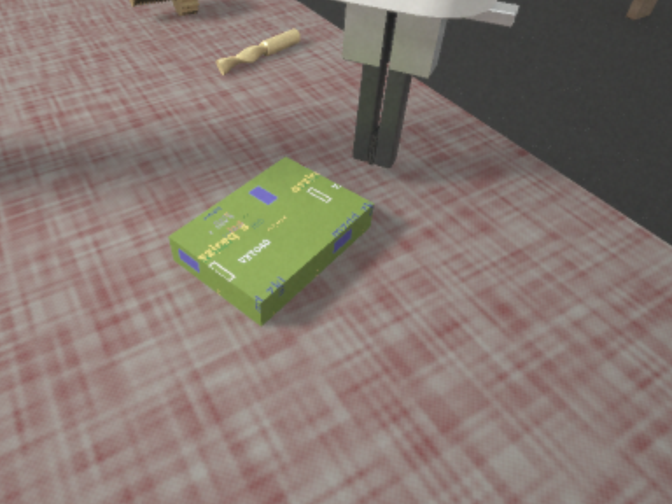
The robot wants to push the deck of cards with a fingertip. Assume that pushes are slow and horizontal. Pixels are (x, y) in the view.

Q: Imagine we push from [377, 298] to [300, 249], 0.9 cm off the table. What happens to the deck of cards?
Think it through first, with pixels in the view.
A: In the view, it goes mostly left.
The center of mass is at [274, 231].
The push's line passes through the center of mass.
Pushing left, through the center of mass, slides it with almost no turn.
Answer: It slides along with almost no turn.
